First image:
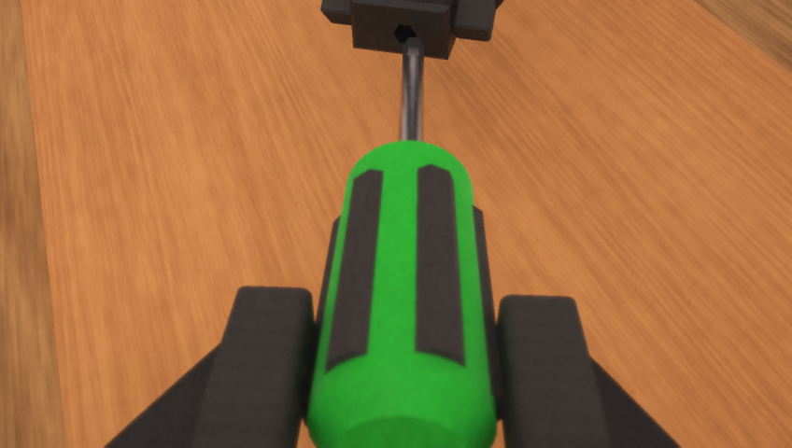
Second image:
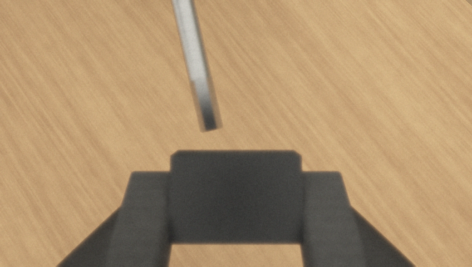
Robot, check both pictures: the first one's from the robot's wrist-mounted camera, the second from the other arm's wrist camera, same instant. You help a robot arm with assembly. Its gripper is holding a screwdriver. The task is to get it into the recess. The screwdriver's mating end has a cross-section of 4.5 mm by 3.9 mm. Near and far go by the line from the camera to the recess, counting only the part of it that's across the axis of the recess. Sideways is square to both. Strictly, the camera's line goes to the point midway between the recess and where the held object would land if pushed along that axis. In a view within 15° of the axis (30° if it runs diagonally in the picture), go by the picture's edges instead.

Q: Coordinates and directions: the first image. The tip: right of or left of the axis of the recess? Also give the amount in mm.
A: Right, 2.8 mm

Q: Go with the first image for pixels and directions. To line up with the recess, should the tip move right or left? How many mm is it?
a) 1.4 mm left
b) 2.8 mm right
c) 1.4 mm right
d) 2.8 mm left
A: d

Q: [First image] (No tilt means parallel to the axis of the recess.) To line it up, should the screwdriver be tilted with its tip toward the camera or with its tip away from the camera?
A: Tilt it 13° with its tip toward the camera.

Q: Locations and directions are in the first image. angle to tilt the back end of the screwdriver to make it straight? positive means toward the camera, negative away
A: -13°

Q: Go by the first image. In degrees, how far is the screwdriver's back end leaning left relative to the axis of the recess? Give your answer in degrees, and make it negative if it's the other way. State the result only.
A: -9

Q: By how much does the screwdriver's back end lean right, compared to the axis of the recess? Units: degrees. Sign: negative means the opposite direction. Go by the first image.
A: 9

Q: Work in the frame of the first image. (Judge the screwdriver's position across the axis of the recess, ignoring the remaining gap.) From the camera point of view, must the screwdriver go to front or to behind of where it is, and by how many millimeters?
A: To behind, 1.4 mm
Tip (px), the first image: (413, 45)
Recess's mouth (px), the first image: (404, 34)
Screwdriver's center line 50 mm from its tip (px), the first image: (409, 171)
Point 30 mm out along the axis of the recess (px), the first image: (366, 113)
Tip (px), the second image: (212, 130)
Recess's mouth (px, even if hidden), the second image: (228, 153)
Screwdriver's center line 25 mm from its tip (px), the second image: (183, 4)
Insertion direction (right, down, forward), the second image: [0.00, 0.99, -0.15]
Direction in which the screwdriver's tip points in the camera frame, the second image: [0.22, 0.98, 0.00]
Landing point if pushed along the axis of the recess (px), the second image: (211, 153)
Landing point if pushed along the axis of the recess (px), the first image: (418, 35)

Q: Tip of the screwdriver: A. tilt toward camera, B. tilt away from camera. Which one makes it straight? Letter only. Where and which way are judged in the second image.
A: A

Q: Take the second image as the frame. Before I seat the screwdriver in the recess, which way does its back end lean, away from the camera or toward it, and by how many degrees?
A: Toward the camera, by 8 degrees.

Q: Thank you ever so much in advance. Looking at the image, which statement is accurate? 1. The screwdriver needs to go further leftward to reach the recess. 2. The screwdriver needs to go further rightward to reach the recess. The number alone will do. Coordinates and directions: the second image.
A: 2

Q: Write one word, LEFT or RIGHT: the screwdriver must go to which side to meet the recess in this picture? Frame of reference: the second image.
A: RIGHT
